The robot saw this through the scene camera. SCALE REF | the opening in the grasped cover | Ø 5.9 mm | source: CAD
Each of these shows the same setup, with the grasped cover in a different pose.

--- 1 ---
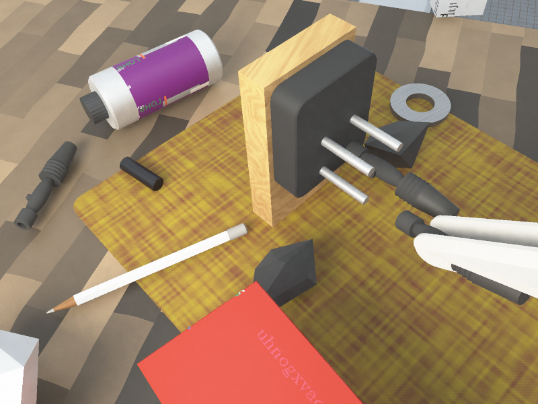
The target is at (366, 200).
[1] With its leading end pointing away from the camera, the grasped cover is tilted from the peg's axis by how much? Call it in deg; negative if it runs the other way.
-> 20.2
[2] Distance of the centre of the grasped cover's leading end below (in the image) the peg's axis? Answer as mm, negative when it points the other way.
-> -3.0
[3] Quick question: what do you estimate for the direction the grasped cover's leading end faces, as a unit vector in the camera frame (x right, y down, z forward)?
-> [-0.53, -0.42, 0.74]
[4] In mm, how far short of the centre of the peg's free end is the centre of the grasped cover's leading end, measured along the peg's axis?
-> 22.8 mm

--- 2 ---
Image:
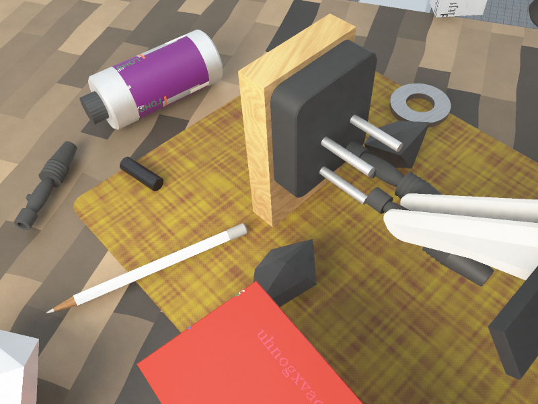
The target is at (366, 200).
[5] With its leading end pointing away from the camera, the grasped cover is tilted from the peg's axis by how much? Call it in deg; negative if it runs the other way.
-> -1.8
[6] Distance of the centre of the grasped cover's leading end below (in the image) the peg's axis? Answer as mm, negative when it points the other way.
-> -4.4
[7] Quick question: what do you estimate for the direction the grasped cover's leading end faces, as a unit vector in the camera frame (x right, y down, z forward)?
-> [-0.70, -0.57, 0.43]
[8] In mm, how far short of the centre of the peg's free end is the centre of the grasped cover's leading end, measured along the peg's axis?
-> 0.3 mm

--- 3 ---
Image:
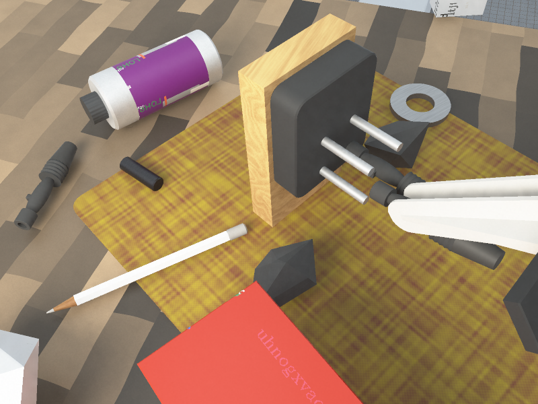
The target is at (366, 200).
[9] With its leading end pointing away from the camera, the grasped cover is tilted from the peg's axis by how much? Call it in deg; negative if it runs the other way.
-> 5.4
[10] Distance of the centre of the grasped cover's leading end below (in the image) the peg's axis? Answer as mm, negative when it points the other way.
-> -8.1
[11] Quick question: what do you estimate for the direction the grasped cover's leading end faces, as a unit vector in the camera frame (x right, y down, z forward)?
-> [-0.69, -0.48, 0.55]
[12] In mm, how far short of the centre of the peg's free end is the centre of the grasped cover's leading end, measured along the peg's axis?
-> 0.8 mm

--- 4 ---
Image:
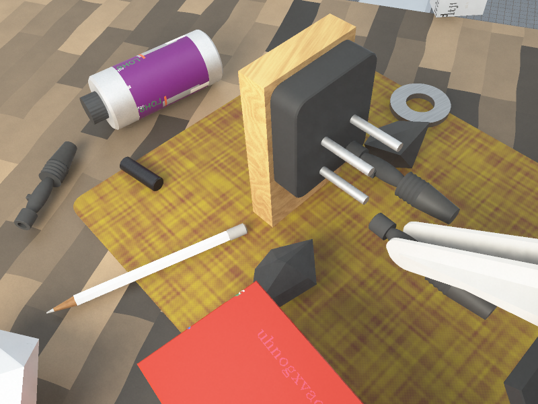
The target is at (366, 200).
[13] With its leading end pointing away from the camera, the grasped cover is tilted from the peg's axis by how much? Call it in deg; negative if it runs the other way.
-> 1.2
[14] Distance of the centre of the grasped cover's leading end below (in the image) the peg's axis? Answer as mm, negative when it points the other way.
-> 6.1
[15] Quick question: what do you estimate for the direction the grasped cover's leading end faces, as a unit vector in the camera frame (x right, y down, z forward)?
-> [-0.66, -0.58, 0.48]
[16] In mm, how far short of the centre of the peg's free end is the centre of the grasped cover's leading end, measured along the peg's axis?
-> 11.2 mm

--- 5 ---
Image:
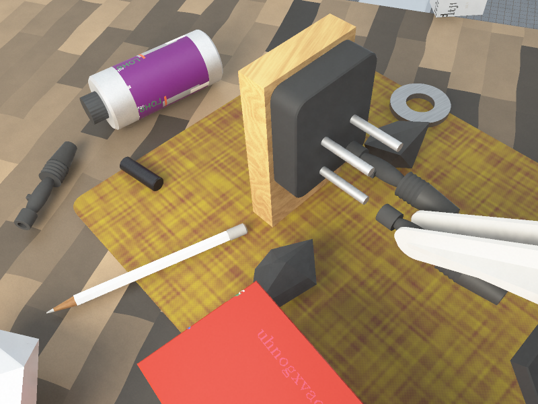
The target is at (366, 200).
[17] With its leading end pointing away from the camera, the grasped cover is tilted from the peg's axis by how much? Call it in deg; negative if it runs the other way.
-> 0.0
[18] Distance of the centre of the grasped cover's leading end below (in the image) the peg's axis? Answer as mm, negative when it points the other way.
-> 0.0
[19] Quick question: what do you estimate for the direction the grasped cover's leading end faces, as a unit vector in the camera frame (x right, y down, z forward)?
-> [-0.70, -0.55, 0.46]
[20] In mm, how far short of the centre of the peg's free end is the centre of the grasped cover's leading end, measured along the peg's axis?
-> 10.9 mm

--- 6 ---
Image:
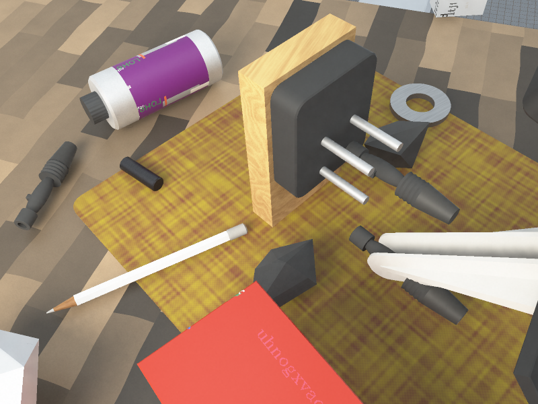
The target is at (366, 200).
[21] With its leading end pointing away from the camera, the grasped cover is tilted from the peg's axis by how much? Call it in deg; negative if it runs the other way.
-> -1.4
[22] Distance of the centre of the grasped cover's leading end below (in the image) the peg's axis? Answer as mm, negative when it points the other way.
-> 18.5
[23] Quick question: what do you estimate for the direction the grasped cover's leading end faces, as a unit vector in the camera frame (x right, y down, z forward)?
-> [-0.69, -0.57, 0.44]
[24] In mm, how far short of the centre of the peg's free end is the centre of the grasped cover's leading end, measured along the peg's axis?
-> 1.0 mm

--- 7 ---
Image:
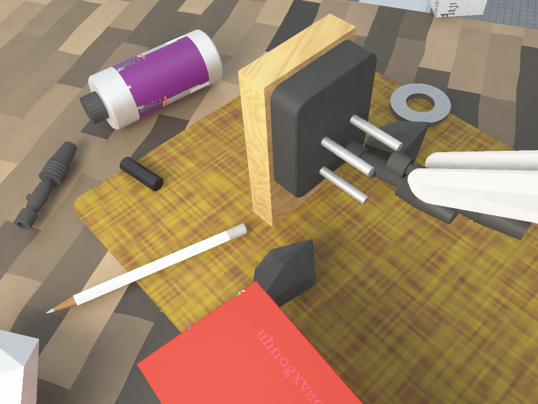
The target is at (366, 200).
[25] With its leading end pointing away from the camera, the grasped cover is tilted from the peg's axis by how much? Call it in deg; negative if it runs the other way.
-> -3.5
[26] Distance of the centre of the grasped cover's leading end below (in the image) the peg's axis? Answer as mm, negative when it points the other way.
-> -25.7
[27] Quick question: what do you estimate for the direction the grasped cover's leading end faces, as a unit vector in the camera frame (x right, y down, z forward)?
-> [-0.76, -0.49, 0.42]
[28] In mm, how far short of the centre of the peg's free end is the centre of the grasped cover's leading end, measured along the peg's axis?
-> 2.2 mm

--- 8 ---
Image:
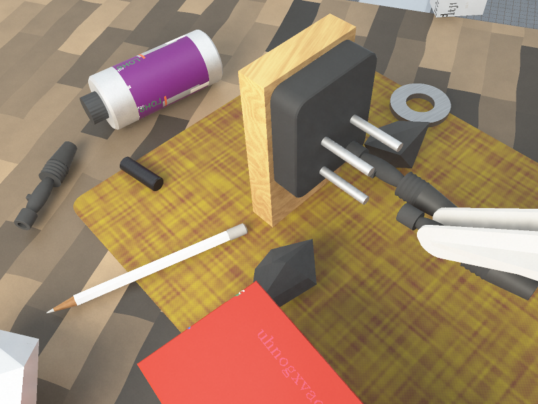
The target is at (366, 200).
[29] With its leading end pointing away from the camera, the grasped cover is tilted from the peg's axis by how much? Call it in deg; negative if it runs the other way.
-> 1.4
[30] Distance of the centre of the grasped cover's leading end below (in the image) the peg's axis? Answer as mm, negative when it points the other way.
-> -6.2
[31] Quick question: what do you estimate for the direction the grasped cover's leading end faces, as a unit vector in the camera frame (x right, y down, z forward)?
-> [-0.71, -0.50, 0.49]
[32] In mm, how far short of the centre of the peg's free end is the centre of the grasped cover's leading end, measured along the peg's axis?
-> 19.9 mm
